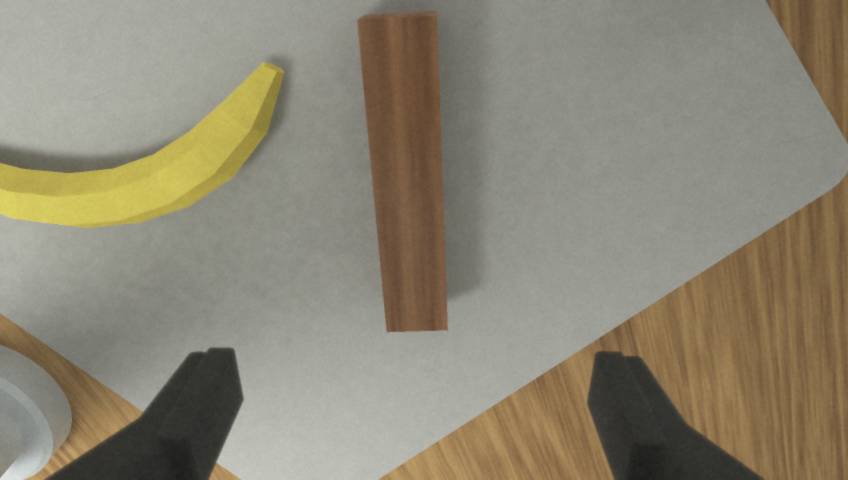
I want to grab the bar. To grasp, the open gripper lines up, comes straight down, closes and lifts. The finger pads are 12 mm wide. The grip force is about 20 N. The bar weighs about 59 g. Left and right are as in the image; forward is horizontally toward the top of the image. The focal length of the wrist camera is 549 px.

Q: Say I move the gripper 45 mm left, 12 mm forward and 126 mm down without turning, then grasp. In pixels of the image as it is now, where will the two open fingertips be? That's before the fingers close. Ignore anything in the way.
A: (223, 151) and (407, 151)

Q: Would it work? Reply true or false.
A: false

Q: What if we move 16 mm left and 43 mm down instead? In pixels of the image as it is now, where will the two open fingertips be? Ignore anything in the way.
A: (230, 276) and (495, 278)

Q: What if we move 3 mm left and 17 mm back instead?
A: (239, 432) and (569, 435)
